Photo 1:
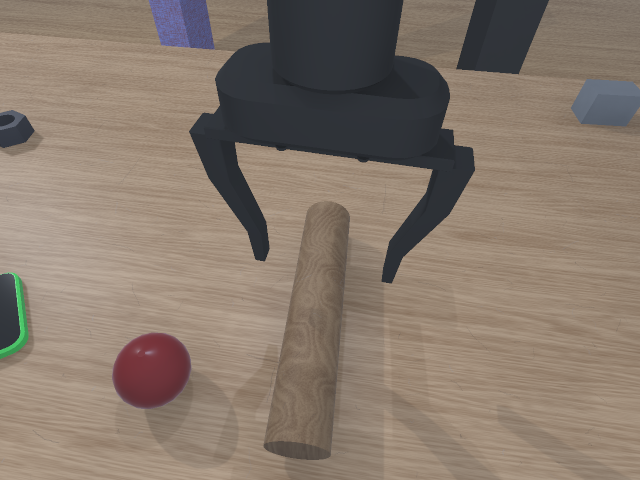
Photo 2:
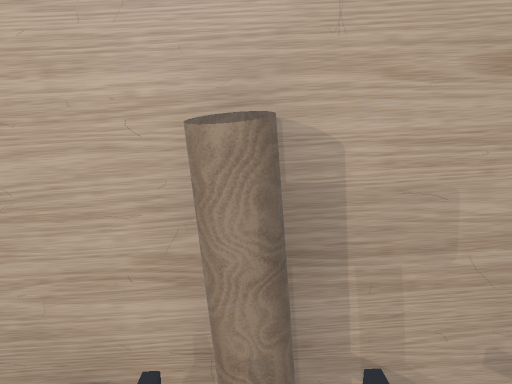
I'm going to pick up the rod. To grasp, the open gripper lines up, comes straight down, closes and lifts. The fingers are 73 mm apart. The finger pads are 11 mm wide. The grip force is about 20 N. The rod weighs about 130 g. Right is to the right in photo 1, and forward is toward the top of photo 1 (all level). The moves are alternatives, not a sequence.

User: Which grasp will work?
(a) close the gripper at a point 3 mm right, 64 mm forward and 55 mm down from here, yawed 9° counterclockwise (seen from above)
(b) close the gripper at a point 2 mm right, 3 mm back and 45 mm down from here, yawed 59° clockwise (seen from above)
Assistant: (a)
